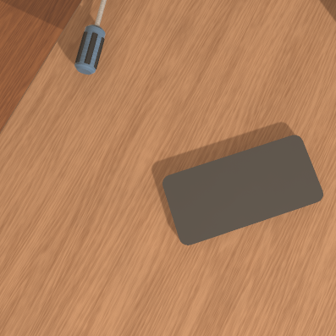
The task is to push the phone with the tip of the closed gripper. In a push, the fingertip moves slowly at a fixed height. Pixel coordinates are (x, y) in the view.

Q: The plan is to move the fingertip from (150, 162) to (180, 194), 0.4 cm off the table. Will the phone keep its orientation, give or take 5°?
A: No.
